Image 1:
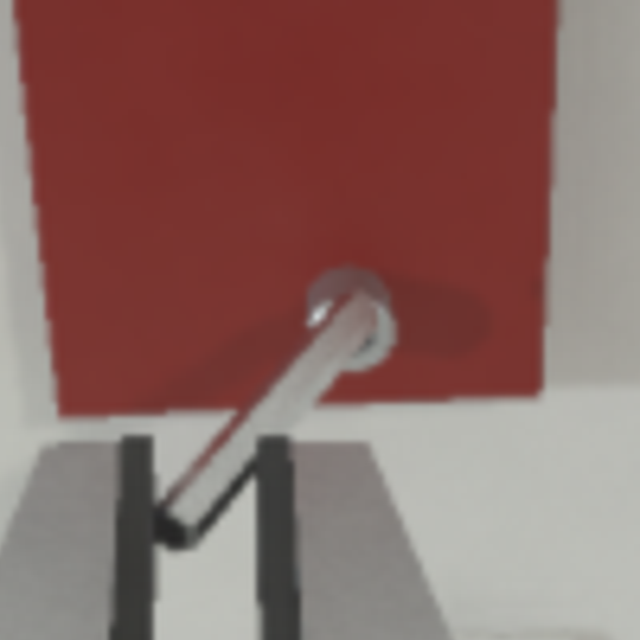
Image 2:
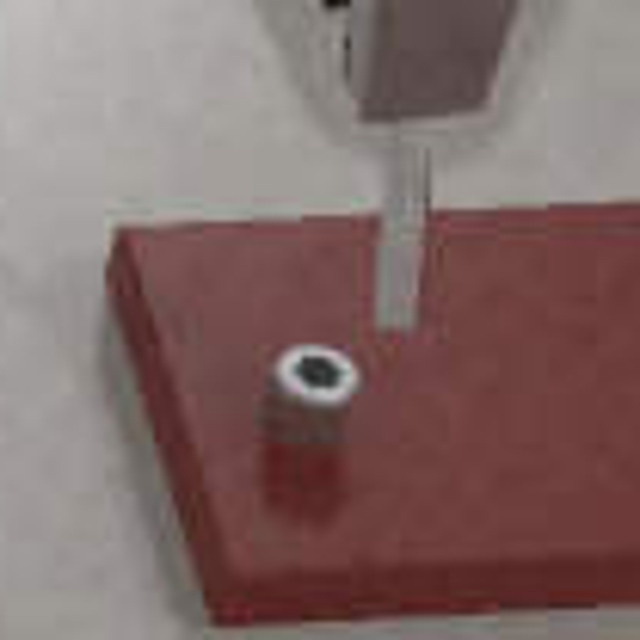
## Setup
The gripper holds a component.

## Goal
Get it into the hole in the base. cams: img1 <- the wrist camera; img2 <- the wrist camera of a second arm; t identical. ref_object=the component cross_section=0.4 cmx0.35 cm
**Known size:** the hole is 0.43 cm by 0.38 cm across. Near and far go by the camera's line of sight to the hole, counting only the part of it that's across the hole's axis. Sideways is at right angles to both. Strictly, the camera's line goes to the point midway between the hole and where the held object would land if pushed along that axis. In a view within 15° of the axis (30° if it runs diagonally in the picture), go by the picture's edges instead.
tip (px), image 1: (359, 309)
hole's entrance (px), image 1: (352, 335)
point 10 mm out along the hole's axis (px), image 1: (359, 395)
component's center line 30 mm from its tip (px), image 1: (191, 508)
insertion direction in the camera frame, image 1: [-0.05, -0.67, 0.74]
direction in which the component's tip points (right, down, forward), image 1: [0.41, -0.64, 0.66]
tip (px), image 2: (397, 326)
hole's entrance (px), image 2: (318, 372)
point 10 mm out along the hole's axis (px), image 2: (345, 287)
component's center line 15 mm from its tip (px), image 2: (410, 153)
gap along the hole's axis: 5.5 mm
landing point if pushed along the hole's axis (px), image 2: (381, 372)
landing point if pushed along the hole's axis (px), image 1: (355, 278)
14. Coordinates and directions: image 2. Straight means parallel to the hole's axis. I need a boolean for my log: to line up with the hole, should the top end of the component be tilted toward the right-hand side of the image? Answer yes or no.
yes
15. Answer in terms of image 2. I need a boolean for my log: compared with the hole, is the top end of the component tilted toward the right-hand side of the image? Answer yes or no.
no
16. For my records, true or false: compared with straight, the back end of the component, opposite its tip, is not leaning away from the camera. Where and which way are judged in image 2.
False
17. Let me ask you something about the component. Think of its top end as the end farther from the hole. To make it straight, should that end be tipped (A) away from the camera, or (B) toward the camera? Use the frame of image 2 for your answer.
B
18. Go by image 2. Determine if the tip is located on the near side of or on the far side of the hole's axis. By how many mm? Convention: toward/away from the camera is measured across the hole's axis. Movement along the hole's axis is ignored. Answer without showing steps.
far side, 2.1 mm
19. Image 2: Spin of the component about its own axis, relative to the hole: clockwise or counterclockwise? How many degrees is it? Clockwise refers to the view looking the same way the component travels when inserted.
Hard to tell from this view: somewhere between 27° clockwise and 7° counterclockwise. I'd look again from closer, or from another side.
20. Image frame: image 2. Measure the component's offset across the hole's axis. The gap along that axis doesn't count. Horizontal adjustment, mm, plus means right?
-5.1 mm
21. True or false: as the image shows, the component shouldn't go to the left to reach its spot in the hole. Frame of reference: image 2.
False
